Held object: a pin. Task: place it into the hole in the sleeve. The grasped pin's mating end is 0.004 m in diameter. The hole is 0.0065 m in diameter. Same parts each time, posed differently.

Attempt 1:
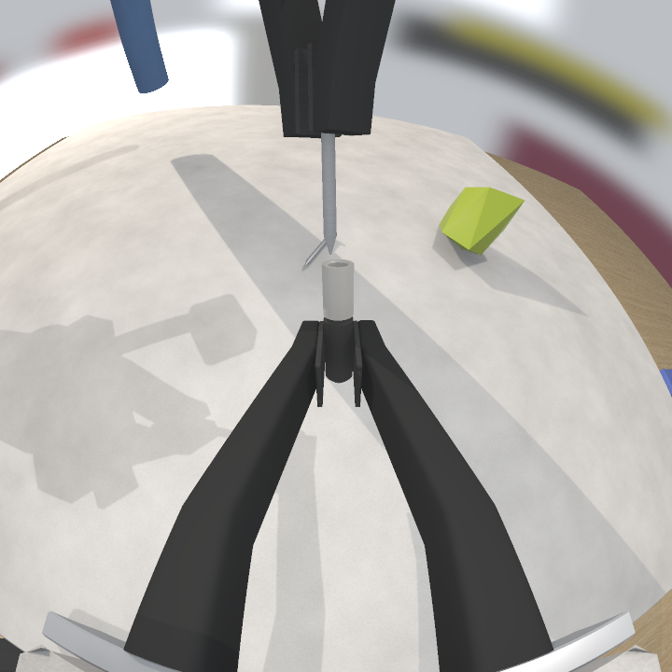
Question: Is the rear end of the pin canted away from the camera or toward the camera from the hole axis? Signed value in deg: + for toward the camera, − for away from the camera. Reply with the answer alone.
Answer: -0.1

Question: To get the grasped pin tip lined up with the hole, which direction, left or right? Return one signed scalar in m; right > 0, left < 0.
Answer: 0.002

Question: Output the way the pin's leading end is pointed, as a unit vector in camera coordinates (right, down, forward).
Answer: [0.02, 0.87, 0.50]

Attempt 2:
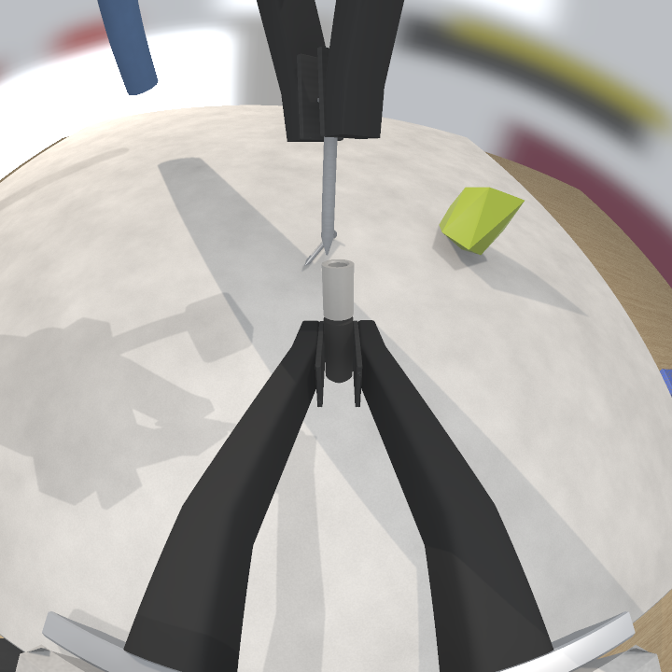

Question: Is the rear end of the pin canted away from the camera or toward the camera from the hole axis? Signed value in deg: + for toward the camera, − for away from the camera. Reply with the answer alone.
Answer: 1.9

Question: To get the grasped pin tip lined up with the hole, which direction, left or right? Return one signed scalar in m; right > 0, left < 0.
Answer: 0.003

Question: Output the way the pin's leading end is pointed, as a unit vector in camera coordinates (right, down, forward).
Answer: [-0.04, 0.85, 0.53]
